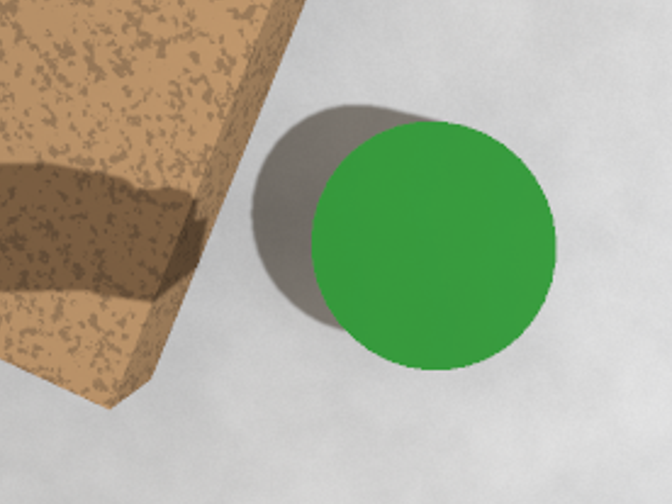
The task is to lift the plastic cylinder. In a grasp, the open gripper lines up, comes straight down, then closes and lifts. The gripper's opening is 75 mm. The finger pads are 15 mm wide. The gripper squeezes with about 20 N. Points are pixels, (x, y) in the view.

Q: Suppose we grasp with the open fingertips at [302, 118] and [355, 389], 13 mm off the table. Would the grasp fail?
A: Yes
